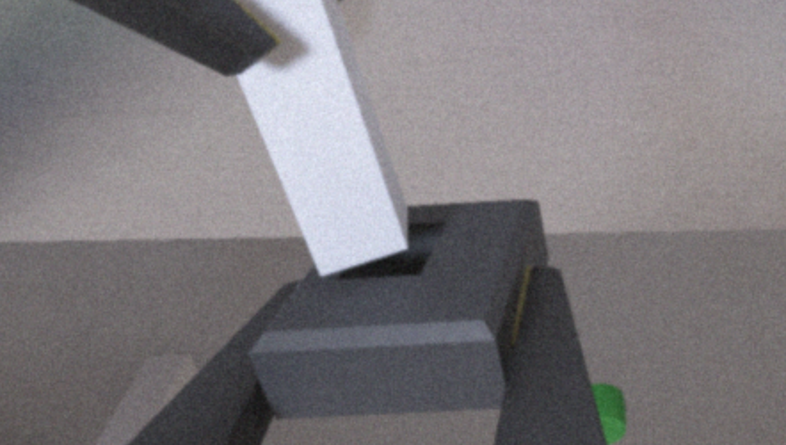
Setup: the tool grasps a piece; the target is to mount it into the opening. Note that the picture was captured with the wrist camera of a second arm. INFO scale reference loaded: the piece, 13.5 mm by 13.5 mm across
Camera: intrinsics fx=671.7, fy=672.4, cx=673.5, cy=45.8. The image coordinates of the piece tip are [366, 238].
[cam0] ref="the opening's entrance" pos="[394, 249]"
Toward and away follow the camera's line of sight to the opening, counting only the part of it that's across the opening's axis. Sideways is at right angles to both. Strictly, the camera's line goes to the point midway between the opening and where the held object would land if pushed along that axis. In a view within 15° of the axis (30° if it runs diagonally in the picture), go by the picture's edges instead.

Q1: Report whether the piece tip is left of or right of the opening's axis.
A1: Left

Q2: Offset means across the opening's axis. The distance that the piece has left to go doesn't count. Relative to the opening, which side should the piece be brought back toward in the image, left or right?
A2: Right

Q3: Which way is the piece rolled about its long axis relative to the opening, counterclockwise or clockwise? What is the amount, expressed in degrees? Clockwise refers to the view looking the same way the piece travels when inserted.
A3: Counterclockwise, 21°

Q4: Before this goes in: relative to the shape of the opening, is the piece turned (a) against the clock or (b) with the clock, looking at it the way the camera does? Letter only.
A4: a

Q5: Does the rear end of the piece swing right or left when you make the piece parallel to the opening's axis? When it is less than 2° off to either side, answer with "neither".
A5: Right

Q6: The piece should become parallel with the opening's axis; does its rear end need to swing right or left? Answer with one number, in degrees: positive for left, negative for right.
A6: -3

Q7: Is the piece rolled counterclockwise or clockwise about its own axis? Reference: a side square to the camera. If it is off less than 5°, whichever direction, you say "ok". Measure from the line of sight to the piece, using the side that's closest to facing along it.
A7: Clockwise

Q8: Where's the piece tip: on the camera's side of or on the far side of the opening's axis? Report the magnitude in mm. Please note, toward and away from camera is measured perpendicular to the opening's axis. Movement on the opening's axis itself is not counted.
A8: Far side, 2.3 mm

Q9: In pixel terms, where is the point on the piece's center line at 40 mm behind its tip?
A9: [286, 24]

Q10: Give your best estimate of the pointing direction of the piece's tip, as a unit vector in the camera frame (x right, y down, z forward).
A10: [0.13, 0.92, 0.38]

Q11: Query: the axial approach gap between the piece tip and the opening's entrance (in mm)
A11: 2.5 mm

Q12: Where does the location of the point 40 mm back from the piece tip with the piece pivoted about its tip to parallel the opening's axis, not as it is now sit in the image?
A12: [302, 22]

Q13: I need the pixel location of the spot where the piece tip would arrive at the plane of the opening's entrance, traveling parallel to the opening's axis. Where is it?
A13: [370, 250]

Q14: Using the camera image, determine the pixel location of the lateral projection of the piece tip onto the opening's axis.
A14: [391, 237]
